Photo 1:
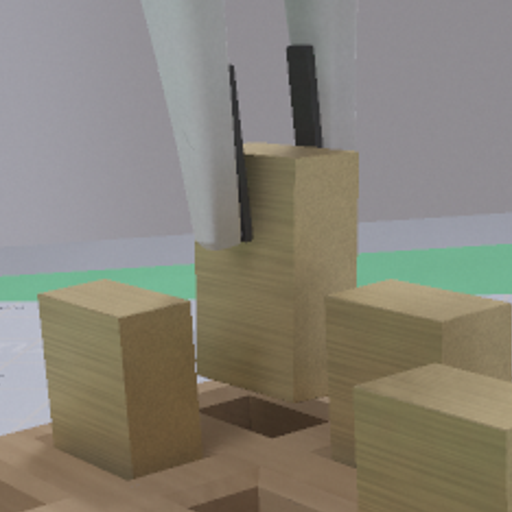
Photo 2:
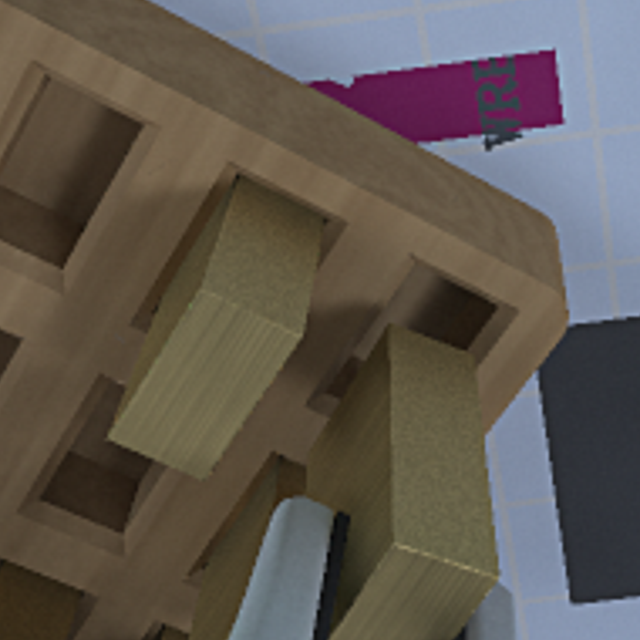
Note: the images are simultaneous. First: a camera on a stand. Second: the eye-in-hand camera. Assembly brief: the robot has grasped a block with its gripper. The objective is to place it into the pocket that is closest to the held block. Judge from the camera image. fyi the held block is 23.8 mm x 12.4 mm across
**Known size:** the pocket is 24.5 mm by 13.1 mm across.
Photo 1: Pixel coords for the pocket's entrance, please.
(260,407)
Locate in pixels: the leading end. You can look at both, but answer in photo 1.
(273,383)
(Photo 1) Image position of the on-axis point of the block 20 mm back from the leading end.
(273,257)
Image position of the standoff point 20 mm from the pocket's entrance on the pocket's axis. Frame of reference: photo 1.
(253,286)
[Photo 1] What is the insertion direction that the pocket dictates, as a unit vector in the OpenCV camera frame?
[0.10, 0.94, 0.33]
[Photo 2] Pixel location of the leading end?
(390,403)
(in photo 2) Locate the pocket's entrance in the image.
(410,359)
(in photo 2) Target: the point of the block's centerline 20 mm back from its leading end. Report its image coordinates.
(392,518)
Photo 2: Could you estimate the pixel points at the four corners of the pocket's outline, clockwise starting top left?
(414,271), (500,314), (406,440), (323,402)
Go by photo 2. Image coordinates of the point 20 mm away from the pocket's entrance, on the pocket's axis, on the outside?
(404,461)
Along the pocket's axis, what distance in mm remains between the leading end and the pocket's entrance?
5.0 mm
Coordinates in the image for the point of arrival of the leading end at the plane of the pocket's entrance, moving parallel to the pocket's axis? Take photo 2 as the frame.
(391,380)
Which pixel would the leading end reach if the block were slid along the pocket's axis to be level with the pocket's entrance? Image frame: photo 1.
(275,412)
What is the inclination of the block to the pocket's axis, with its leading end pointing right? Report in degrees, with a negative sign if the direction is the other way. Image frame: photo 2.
-4
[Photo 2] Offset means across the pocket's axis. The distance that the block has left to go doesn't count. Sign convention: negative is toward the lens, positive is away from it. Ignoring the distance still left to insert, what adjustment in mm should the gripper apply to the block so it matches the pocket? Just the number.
-3.7
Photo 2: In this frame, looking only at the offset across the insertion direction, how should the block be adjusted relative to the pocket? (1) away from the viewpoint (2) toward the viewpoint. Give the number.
2
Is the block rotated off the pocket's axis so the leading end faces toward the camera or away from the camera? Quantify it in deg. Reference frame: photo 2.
2° toward
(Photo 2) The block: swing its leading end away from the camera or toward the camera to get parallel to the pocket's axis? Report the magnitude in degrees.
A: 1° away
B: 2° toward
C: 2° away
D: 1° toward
C
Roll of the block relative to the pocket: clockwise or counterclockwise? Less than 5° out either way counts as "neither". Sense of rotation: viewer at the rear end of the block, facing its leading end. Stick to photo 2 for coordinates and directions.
neither
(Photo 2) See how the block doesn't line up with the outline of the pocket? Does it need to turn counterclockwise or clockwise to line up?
clockwise
